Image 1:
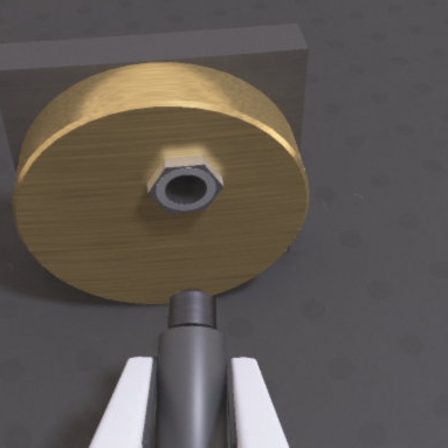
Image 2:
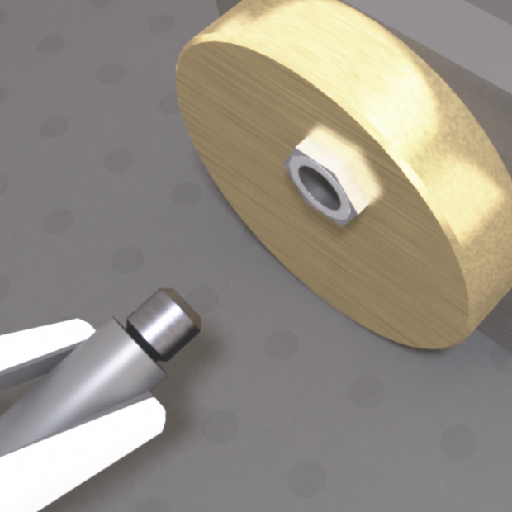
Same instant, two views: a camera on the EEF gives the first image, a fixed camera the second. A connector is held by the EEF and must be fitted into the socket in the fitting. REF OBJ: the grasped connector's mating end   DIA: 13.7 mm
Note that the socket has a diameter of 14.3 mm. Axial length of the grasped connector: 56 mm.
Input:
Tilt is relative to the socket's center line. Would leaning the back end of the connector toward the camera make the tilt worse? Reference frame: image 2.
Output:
No
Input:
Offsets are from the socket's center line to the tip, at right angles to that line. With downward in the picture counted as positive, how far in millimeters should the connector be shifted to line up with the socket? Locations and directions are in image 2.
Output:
+1.2 mm
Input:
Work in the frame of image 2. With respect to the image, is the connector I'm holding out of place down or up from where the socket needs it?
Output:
up
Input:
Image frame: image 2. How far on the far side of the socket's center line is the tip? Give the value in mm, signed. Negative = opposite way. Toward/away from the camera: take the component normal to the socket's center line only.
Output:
1.9
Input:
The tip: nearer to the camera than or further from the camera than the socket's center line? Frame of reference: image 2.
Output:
further
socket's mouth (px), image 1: [185, 189]
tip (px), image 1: [192, 295]
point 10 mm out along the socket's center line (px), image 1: [188, 211]
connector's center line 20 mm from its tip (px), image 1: [191, 358]
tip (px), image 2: [187, 303]
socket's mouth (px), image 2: [319, 188]
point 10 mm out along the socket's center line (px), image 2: [291, 213]
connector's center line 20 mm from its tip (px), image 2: [120, 364]
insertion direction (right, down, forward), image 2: [0.65, -0.63, 0.42]
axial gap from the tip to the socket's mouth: 43.1 mm
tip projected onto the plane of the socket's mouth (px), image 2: [313, 186]
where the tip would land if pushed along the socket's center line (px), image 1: [180, 192]
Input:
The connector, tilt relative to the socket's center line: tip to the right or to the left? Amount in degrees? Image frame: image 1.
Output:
7° right
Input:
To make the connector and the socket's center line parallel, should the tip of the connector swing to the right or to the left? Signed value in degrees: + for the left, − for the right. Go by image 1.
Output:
7
